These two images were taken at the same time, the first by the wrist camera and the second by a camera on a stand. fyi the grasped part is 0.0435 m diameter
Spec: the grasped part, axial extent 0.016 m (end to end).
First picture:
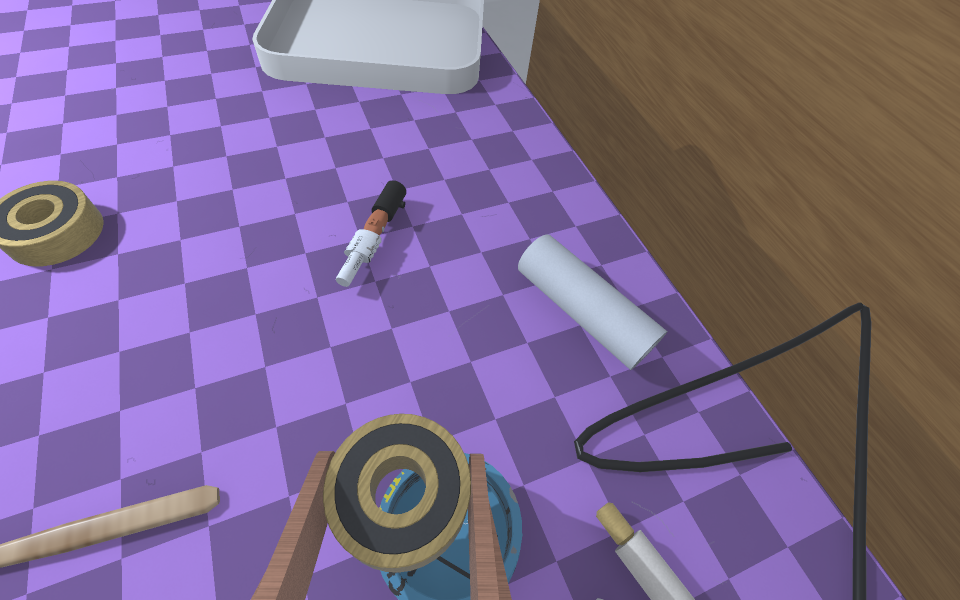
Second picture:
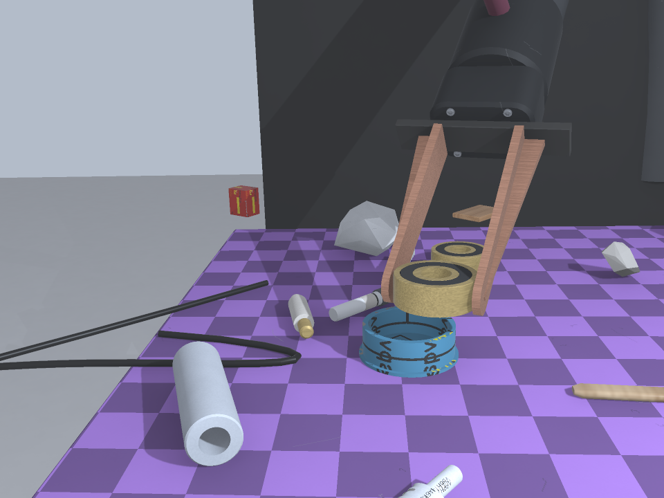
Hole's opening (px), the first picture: (449, 525)
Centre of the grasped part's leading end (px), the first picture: (401, 495)
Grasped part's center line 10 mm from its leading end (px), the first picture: (399, 488)
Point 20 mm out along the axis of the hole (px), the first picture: (451, 514)
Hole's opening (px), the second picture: (408, 323)
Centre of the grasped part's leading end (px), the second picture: (435, 301)
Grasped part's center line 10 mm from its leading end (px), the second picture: (435, 283)
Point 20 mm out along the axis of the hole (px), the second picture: (409, 289)
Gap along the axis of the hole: 18 mm
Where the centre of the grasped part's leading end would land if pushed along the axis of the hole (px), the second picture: (434, 332)
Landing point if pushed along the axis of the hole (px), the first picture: (404, 505)
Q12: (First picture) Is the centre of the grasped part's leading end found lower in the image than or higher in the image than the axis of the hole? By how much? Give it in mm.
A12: 6 mm higher
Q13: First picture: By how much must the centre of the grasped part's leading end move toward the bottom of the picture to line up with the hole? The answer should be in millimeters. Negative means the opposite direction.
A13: 6
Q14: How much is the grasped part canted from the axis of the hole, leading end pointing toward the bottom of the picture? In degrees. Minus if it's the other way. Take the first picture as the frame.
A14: 0
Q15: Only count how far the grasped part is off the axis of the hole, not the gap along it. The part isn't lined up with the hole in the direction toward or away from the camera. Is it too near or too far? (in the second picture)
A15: Too near
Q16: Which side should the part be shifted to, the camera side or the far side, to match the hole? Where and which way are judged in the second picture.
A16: The far side, 11 mm.
